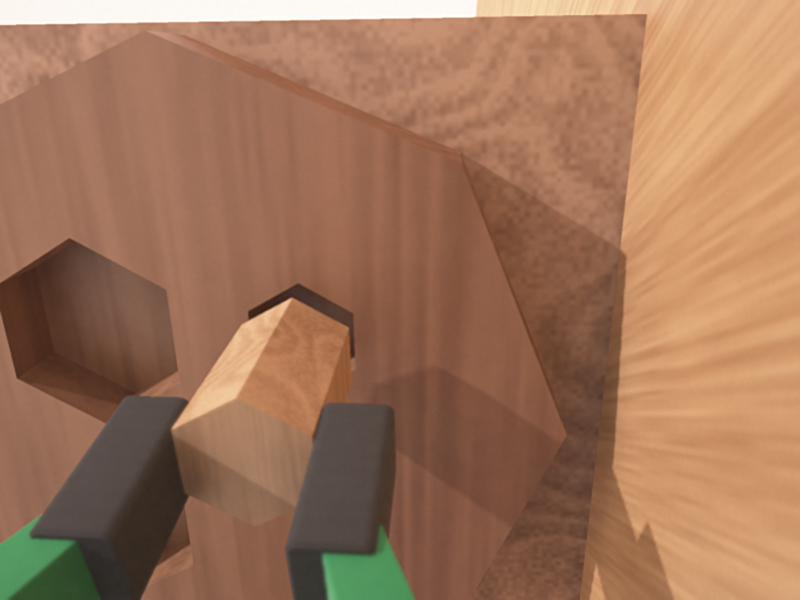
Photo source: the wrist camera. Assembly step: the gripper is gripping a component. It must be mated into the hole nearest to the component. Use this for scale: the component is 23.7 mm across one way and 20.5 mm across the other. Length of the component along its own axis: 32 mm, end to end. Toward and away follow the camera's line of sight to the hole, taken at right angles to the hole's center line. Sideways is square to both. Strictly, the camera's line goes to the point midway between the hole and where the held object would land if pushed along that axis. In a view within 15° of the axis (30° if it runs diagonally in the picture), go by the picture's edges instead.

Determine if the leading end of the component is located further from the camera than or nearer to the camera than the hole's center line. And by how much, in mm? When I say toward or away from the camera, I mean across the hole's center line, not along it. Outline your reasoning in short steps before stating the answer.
Leading end at [297, 353], hole at [302, 340]
Gap along the axis ≈ 8.2 mm
Pushed straight in, it lands at [306, 336]
Its miss has a component of 6.0 px nearer to the camera
Scale that way ≈ 4.38 px/mm
Offset = 6.0 / 4.38 = 1.4 mm
So: 1.4 mm nearer
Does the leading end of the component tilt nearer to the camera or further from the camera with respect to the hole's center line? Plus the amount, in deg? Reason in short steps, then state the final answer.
Leading end at [297, 353]
30 mm back along its center line: [250, 454]
If it were straight, that would be at [251, 439]
The difference has a component of 14.2 px further from the camera
At about 5.6 px/mm, that's 14.2 / 5.6 = 2.5 mm
Its back end leans asin(2.5 / 30) = 5° that way, so its leading end points nearer to the camera
So: 5° nearer
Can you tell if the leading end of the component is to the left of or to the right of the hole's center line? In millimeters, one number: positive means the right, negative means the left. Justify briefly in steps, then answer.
Leading end at [297, 353], hole at [302, 340]
Gap along the axis ≈ 8.2 mm
Pushed straight in, it lands at [306, 336]
Its miss has a component of 2.0 px to the right
Scale that way ≈ 4.91 px/mm
Offset = 2.0 / 4.91 = 0.4 mm
So: +0.4
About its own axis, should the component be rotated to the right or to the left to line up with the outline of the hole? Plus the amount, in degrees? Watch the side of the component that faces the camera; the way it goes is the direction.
0°
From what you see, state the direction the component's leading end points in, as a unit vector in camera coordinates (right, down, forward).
[0.09, -0.43, 0.90]
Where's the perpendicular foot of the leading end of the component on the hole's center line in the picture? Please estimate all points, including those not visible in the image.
[292, 357]
